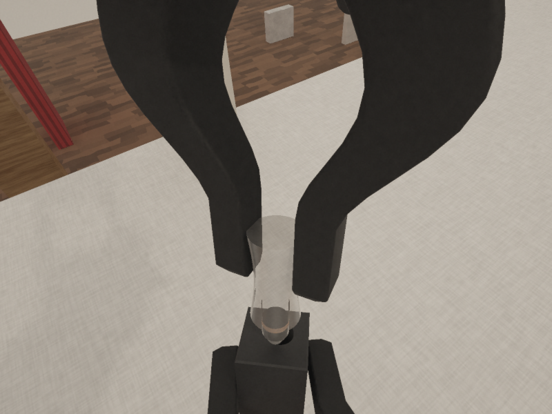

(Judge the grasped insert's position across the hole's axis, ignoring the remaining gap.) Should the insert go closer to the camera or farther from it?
Farther

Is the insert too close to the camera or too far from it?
Too close

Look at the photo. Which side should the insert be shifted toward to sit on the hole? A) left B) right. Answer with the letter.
B

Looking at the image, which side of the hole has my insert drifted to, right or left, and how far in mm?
Left, 1.3 mm

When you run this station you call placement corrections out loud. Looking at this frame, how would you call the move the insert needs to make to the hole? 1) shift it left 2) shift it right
2
